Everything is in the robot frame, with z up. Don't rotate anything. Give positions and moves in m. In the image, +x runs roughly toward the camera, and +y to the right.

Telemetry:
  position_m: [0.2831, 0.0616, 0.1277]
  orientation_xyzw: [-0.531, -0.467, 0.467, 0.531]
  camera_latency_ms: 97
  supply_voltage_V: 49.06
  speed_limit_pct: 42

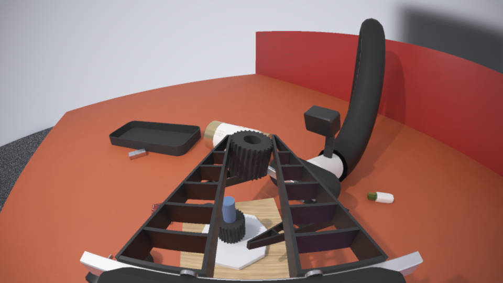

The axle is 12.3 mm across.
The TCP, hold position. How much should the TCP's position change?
[0.0000, 0.0000, 0.0000]
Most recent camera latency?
97 ms
